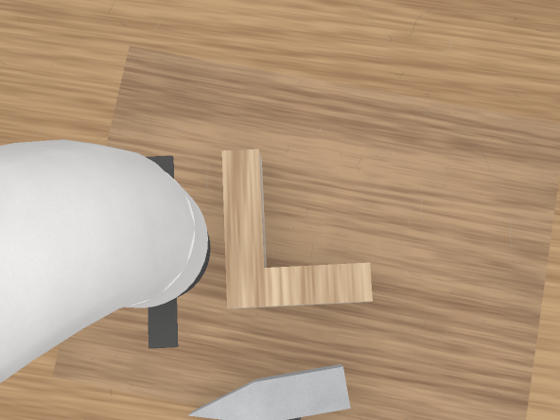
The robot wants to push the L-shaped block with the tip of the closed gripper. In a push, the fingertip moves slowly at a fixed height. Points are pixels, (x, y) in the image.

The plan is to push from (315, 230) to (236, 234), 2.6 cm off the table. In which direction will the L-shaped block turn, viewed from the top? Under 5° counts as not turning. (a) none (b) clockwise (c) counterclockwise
c
